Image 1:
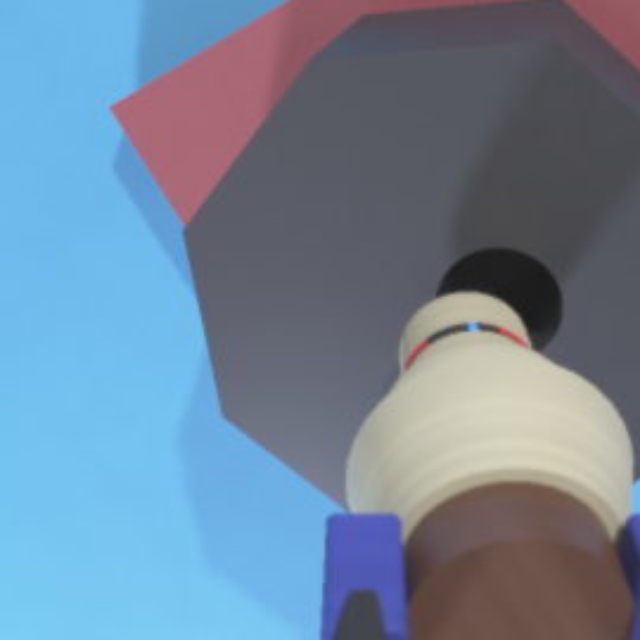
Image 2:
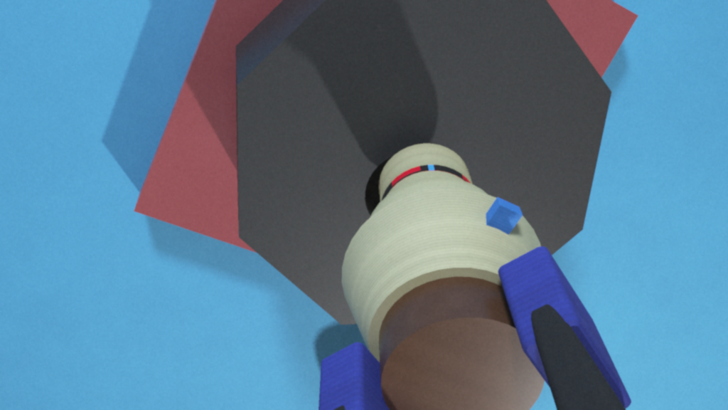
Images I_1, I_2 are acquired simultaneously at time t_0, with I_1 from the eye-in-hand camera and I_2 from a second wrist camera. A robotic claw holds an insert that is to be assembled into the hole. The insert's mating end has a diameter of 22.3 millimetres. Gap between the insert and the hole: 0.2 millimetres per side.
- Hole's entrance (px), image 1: (498, 307)
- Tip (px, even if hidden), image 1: (463, 348)
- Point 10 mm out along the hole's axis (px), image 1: (494, 332)
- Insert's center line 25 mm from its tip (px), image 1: (478, 426)
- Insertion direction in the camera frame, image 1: [0.18, -0.48, 0.86]
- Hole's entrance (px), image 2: (407, 193)
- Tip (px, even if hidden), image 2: (424, 182)
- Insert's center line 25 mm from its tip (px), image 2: (434, 237)
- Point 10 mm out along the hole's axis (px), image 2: (417, 209)
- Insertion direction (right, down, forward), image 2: [-0.17, -0.40, 0.90]
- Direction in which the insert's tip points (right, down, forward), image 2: [-0.01, -0.49, 0.87]
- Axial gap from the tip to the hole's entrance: 8.8 mm
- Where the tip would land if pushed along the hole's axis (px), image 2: (415, 170)
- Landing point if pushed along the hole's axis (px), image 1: (468, 326)
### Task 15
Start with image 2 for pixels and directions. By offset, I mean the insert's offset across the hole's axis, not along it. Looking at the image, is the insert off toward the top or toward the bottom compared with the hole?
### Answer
It's off toward the top of the image.
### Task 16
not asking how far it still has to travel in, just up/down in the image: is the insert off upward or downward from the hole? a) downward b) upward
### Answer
b
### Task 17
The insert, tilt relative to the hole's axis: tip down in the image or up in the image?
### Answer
Up
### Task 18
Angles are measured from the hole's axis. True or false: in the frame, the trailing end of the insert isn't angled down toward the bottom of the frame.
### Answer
False
